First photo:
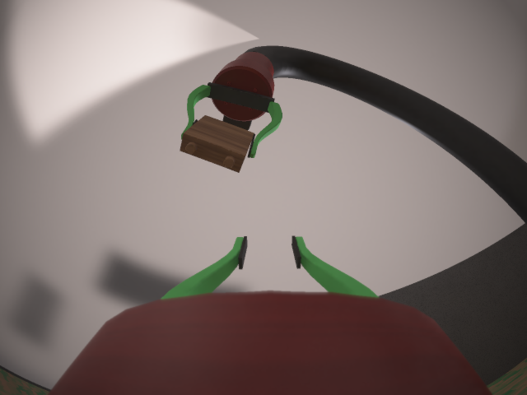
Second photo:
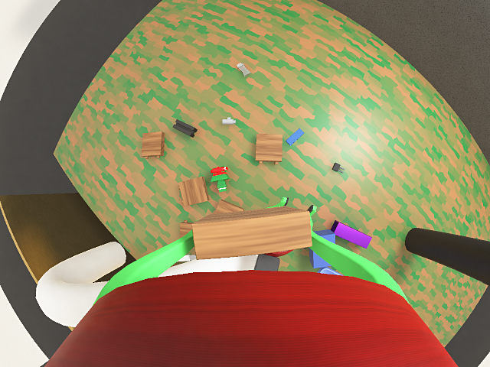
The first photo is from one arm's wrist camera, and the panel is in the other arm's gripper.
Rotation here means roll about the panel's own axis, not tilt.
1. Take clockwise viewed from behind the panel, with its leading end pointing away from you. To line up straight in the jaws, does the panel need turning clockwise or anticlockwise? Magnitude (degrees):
Clockwise, 6°
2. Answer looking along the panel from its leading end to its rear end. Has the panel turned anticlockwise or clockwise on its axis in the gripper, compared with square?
Clockwise
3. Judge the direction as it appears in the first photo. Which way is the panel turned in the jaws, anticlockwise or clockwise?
Clockwise
